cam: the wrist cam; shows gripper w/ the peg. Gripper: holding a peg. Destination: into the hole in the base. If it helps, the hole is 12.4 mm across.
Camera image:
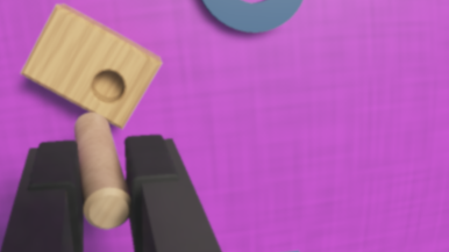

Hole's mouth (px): (107, 87)
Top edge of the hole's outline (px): (107, 70)
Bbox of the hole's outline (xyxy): [91, 70, 124, 103]
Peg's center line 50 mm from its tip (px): (108, 210)
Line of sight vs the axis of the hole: 11.8°
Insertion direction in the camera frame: [0.06, -0.35, 0.94]
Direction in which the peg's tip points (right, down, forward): [-0.13, -0.45, 0.88]
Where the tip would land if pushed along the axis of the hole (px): (97, 112)
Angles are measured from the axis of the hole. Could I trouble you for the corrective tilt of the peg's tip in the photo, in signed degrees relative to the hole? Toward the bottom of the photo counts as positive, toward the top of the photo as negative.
+6.7°
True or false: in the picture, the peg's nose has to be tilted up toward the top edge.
False
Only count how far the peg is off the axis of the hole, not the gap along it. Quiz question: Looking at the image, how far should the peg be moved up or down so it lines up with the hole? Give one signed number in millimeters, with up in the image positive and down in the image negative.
+9.6 mm
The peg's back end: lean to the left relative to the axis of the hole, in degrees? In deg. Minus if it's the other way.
-10.4
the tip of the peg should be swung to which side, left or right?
right
